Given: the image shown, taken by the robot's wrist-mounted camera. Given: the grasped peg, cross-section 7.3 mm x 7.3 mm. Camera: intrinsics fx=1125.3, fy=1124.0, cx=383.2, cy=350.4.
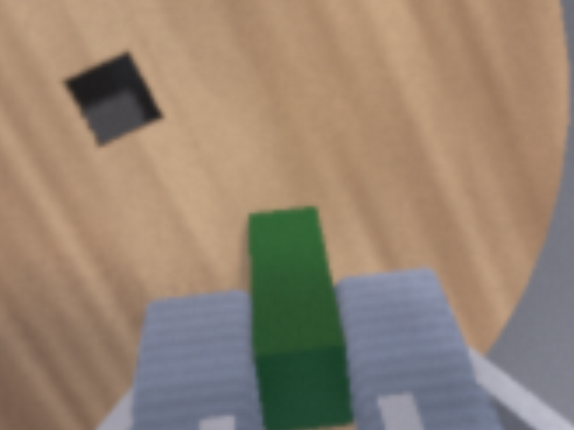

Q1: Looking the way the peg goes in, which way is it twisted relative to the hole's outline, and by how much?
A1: Clockwise, 19°

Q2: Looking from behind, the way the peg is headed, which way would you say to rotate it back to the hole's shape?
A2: Counterclockwise.

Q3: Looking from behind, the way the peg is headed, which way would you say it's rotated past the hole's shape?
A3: Clockwise.

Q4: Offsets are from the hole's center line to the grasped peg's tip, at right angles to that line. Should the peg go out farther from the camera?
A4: No

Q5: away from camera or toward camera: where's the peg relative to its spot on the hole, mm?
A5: away from camera, 10.1 mm

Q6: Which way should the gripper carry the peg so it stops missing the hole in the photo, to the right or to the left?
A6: It should carry it to the left.

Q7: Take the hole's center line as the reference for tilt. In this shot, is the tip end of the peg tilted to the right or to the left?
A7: It's tilted to the left.

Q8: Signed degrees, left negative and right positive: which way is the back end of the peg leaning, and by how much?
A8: +2°

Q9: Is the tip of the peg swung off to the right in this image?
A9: No.
